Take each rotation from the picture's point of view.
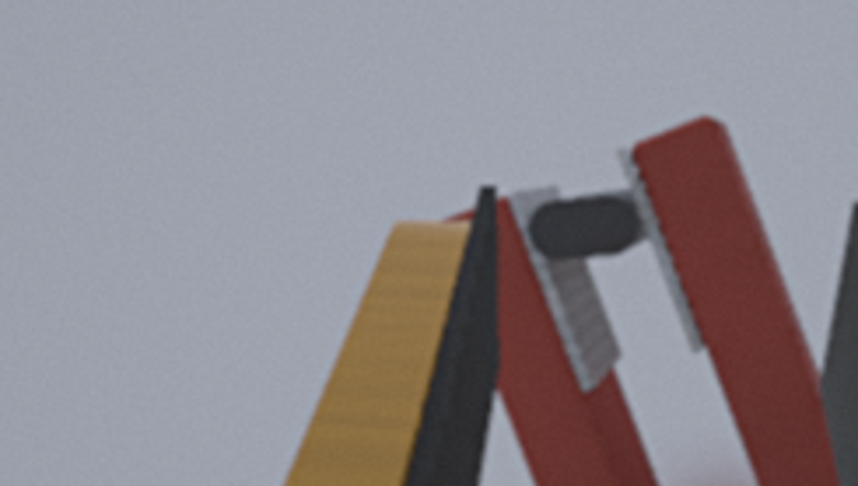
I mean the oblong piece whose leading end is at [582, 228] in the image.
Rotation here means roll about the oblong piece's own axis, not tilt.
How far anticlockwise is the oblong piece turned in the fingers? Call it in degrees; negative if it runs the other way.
-16.7
